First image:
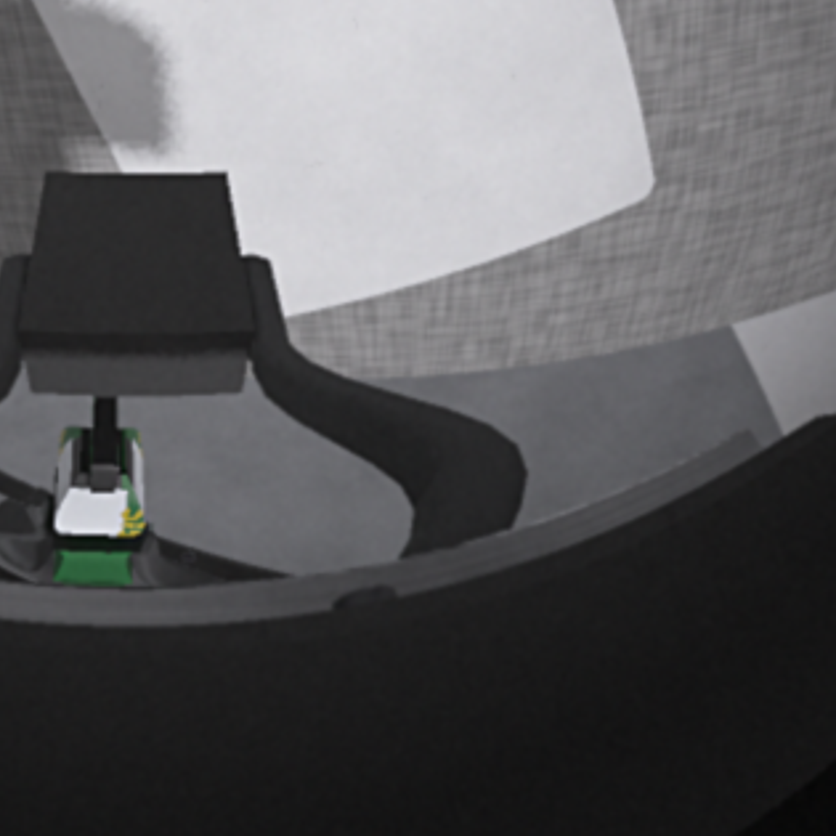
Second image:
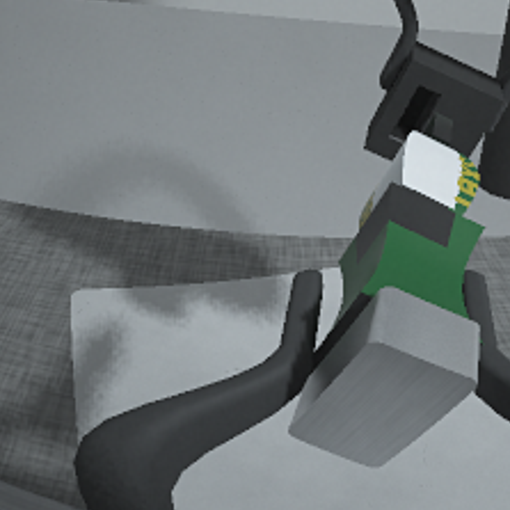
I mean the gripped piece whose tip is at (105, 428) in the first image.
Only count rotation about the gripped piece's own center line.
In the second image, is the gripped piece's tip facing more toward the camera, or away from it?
away
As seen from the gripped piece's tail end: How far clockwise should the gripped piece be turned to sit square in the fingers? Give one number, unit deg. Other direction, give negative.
-27
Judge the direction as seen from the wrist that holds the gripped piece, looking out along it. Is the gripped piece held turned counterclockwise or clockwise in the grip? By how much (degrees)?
clockwise, 27°
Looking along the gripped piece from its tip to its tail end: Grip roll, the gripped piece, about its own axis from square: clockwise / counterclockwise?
counterclockwise
